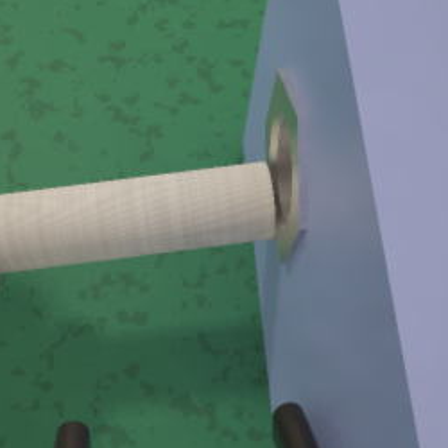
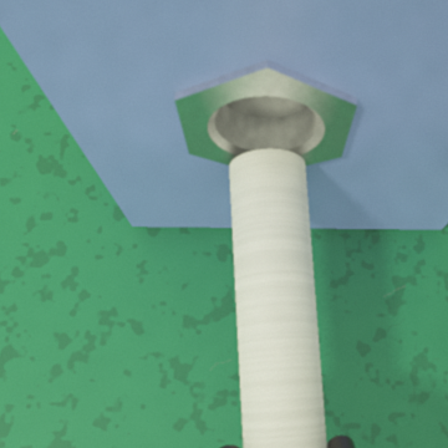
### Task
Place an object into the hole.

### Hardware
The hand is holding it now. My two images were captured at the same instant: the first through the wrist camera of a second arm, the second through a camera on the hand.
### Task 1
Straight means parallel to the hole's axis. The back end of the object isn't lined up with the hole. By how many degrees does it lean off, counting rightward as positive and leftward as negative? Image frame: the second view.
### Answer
+3°
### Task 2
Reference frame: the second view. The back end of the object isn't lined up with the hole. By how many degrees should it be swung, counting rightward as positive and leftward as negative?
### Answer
-3°
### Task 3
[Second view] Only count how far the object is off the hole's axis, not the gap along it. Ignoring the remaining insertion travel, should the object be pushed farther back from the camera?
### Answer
No.
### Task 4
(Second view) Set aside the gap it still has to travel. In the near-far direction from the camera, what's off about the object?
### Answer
It's too far from the camera.
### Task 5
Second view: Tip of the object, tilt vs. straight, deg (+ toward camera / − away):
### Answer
2°
